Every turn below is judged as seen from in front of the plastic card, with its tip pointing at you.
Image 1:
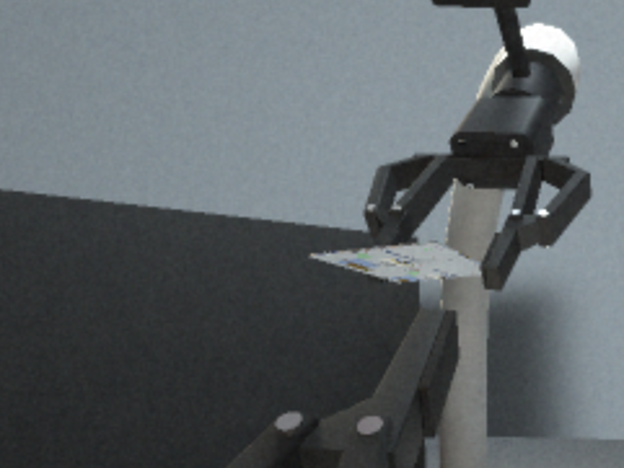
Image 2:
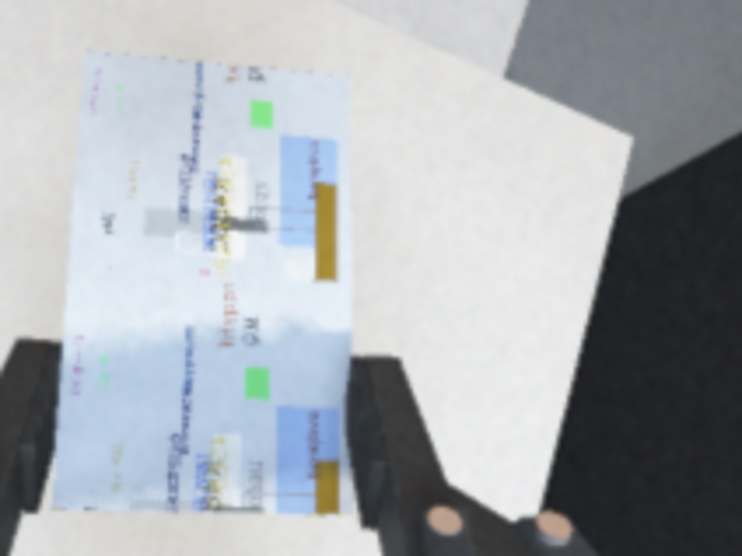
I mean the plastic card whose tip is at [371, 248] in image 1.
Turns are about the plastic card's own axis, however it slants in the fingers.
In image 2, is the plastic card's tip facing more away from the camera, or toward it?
Away

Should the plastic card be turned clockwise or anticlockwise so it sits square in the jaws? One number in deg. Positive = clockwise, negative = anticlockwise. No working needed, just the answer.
8

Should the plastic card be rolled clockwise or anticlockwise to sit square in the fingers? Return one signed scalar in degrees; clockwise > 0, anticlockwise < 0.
8
